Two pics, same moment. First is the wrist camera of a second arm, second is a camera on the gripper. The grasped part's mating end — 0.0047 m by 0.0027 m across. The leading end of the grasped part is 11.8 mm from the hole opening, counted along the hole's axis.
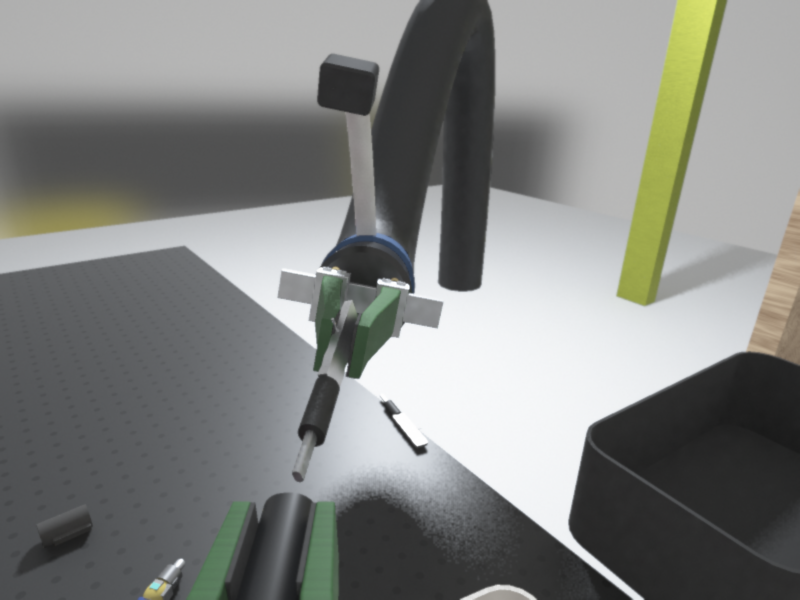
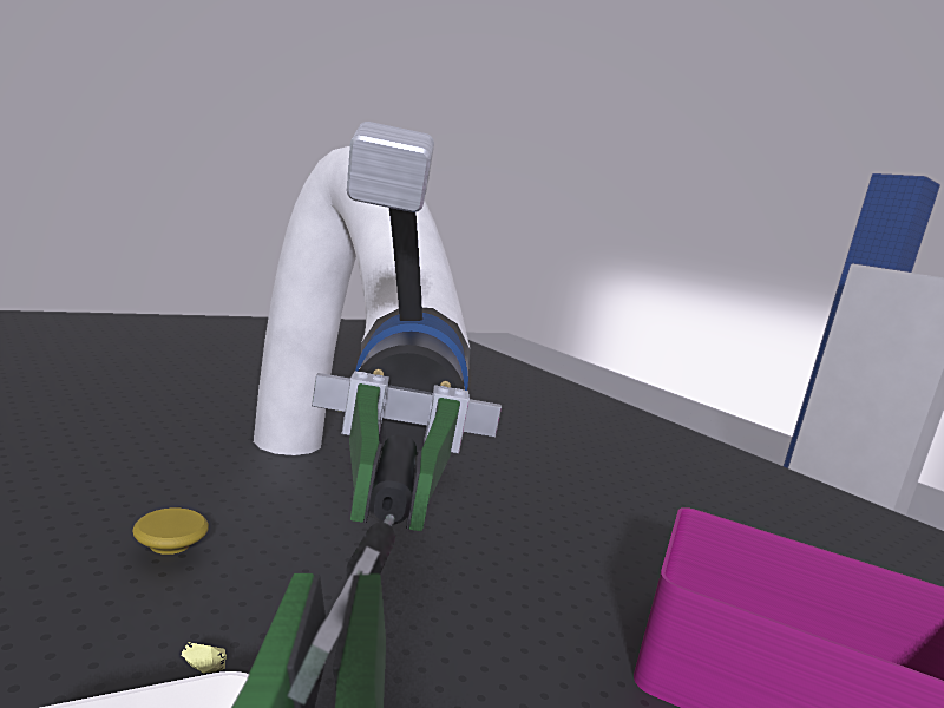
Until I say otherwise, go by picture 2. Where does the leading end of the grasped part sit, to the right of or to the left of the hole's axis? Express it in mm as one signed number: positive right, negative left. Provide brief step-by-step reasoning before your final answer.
Tip at (388, 521), hole at (387, 503)
Gap along the axis ≈ 11.8 mm
Pushed straight in, it lands at (391, 504)
Its miss has a component of 4.6 px right
Scale that way ≈ 3.14 px/mm
Offset = 4.6 / 3.14 = 1.5 mm
Answer: +1.5
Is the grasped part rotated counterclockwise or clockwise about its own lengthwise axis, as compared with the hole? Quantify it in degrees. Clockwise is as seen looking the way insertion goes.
15 degrees clockwise
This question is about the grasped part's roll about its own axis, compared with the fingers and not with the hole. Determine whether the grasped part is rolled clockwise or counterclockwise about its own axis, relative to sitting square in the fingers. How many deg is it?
25 degrees clockwise
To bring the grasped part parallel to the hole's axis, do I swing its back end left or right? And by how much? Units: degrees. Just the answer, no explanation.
6 degrees right
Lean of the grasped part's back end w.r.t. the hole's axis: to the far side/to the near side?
Near side
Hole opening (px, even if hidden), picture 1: (295, 509)
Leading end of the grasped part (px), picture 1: (297, 477)
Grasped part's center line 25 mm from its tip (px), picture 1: (318, 412)
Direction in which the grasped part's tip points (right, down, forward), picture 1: [-0.11, 0.54, -0.83]
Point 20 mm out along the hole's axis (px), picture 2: (381, 533)
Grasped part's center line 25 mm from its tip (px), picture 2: (373, 551)
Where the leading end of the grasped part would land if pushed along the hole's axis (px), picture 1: (290, 509)
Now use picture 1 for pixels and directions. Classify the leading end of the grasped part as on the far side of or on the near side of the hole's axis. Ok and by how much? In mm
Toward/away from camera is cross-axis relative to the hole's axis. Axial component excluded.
0.5 mm to the far side
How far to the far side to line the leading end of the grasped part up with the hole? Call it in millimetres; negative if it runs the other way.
-0.5
